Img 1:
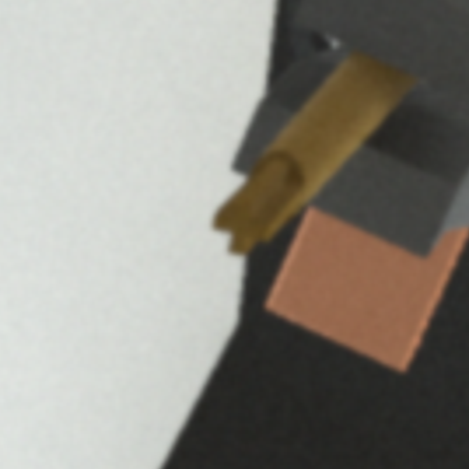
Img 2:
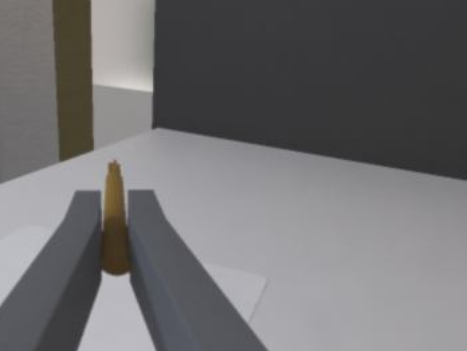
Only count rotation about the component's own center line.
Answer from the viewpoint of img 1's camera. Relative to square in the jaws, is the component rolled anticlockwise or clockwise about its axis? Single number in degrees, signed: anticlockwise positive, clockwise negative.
13
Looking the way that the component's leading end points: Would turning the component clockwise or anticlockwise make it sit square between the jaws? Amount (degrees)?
anticlockwise, 13°
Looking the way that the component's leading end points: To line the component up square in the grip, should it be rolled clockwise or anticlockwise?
anticlockwise
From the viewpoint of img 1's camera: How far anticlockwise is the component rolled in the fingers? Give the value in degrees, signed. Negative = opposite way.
13
